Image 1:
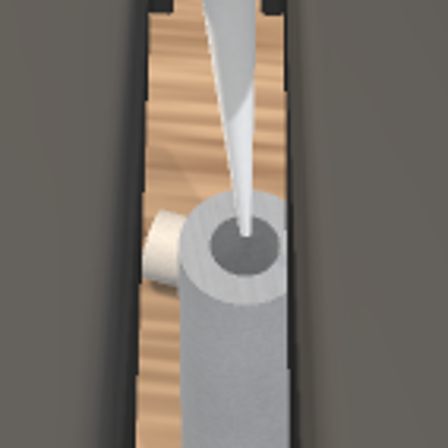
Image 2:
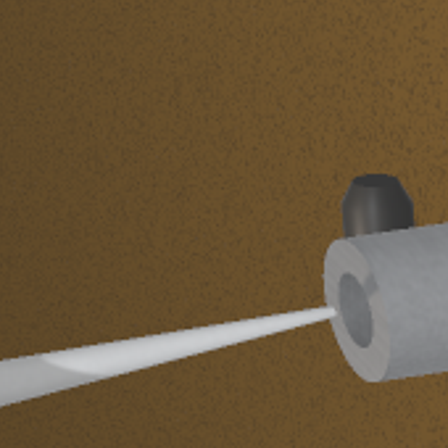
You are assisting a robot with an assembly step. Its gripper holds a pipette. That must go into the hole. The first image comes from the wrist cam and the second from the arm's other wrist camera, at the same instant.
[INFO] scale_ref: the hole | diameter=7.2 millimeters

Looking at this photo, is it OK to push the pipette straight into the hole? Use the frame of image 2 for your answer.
No. Swing the pipette's back end 3.5° toward the top of the picture, pivoting on its tip. Then slide it straight in.
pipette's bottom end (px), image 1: [245, 232]
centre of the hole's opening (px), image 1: [245, 245]
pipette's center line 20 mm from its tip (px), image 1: [237, 122]
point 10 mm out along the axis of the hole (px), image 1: [246, 191]
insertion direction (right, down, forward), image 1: [-0.02, 0.69, 0.72]
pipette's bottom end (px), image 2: [333, 311]
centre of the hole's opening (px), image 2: [355, 310]
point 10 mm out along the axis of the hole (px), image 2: [253, 325]
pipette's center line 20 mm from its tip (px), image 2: [131, 354]
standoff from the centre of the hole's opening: 2.0 mm
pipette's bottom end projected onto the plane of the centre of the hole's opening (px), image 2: [353, 308]
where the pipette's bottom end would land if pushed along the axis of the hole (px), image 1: [245, 242]
